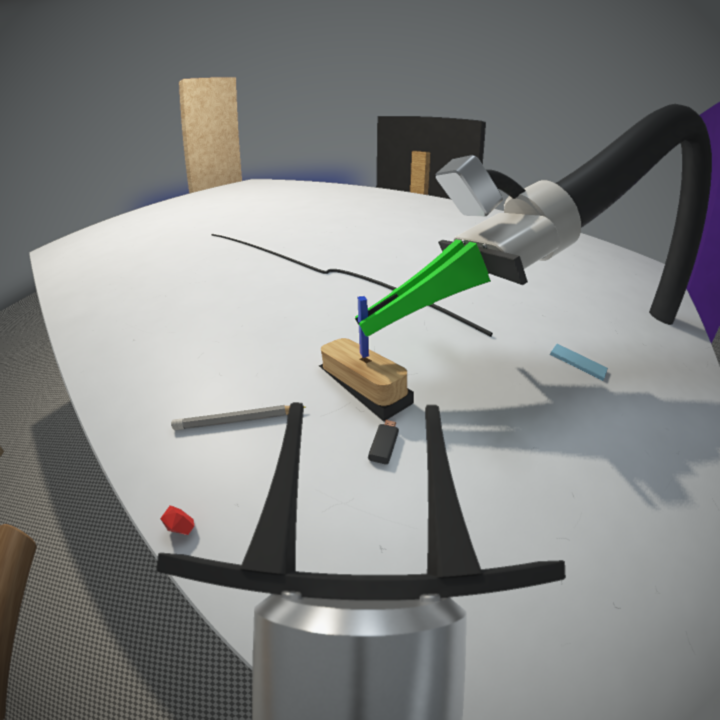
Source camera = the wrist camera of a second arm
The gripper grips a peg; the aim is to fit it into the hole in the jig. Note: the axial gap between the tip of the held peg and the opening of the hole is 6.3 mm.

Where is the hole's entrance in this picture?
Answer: (365,359)

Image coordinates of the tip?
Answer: (364,354)

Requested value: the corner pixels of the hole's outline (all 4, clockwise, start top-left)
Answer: (358,359), (364,356), (372,360), (366,363)

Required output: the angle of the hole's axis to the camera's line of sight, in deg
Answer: 60.0°

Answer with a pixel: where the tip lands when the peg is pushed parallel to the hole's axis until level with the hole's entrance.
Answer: (364,361)

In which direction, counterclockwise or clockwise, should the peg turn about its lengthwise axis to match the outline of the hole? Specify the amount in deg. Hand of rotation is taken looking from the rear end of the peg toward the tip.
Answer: Hard to tell from this view: somewhere between 7.0° clockwise and 32.0° counterclockwise. A closer look or another angle would help.

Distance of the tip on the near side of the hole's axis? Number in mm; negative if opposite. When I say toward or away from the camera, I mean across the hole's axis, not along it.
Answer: +2

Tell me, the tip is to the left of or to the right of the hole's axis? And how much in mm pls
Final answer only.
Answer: left, 1 mm

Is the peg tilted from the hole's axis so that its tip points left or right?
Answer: left

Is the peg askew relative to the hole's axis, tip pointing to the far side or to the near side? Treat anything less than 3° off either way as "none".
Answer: none

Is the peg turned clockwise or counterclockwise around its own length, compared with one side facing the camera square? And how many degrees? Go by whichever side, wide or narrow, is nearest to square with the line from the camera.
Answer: Hard to tell from this view: somewhere between 3.0° clockwise and 35.0° counterclockwise. A closer look or another angle would help.

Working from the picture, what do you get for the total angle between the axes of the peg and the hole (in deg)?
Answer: 2.5°
